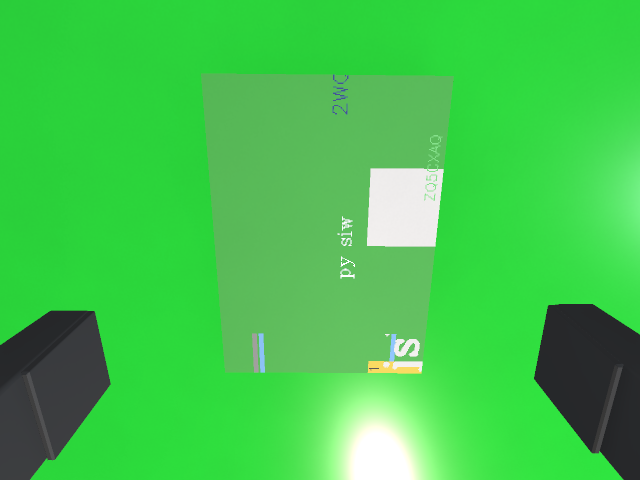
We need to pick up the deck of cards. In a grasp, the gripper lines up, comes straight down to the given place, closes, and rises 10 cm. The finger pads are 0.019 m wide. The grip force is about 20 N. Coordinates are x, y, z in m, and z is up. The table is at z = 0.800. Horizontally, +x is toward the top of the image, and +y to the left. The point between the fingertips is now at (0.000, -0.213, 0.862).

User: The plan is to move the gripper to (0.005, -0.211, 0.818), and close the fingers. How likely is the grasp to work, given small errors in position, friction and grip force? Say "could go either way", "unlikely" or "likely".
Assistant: could go either way
